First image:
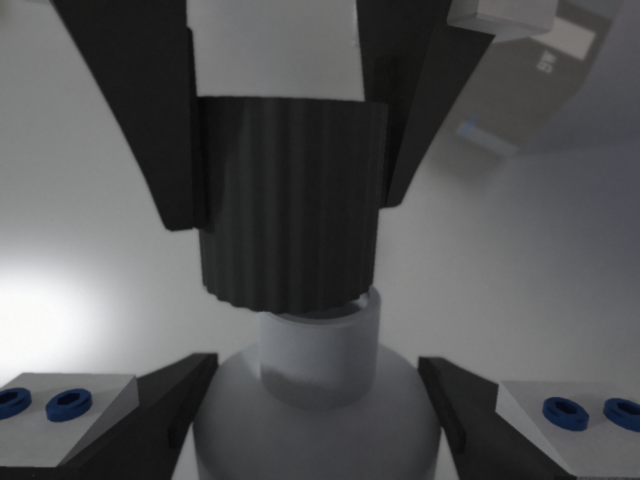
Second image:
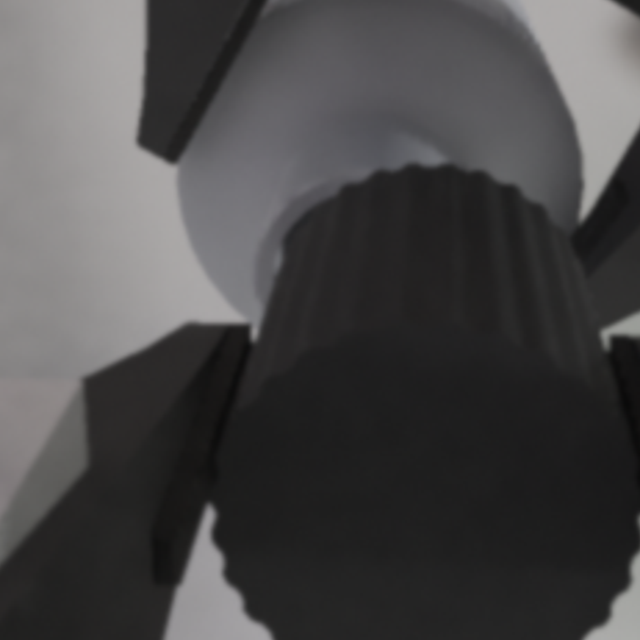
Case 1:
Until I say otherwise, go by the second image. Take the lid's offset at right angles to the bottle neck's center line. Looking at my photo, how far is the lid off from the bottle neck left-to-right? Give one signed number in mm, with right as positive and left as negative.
+6.2 mm

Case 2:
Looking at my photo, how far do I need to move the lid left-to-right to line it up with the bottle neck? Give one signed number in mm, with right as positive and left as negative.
-6.2 mm

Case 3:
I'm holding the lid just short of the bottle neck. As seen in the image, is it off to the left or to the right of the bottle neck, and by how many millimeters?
To the right, 6.2 mm
